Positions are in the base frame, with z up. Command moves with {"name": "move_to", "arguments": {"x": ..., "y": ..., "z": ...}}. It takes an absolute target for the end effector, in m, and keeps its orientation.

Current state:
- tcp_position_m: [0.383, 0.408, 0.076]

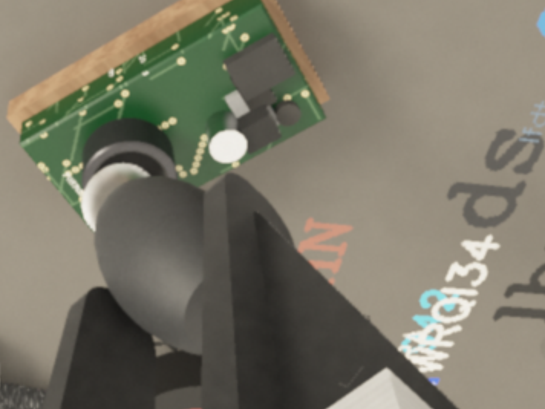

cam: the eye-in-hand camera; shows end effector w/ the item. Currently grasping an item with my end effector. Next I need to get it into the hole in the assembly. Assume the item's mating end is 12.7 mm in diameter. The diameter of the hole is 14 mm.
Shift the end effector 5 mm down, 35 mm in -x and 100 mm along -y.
{"name": "move_to", "arguments": {"x": 0.348, "y": 0.308, "z": 0.071}}
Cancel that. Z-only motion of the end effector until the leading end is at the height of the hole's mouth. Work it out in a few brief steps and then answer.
Now at [0.383, 0.408, 0.076]
Move by [0.000, 0.000, -0.024]
x: 0.383 + 0.000 = 0.383
y: 0.408 + 0.000 = 0.408
z: 0.076 - 0.024 = 0.052
Answer: {"name": "move_to", "arguments": {"x": 0.383, "y": 0.408, "z": 0.052}}
